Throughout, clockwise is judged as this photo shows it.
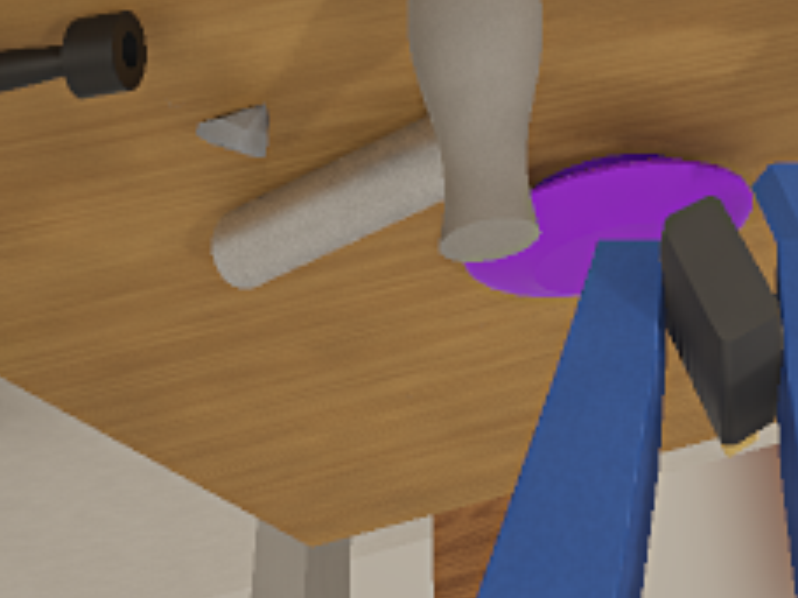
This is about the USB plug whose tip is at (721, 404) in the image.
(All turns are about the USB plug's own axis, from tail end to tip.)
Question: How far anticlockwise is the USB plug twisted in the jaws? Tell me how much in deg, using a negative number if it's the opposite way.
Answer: 28
